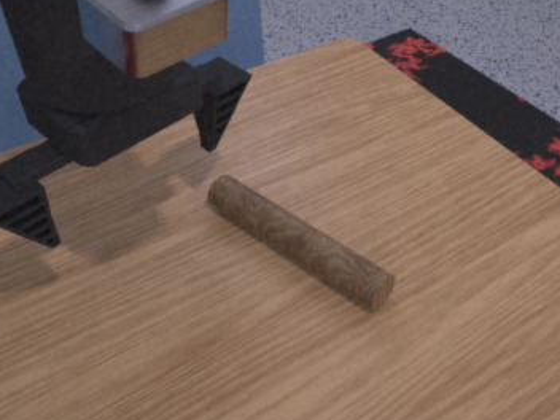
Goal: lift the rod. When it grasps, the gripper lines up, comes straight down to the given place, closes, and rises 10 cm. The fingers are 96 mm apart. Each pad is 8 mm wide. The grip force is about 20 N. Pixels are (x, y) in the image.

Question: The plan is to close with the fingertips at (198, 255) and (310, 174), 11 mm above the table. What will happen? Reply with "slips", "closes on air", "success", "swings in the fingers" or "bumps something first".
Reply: success
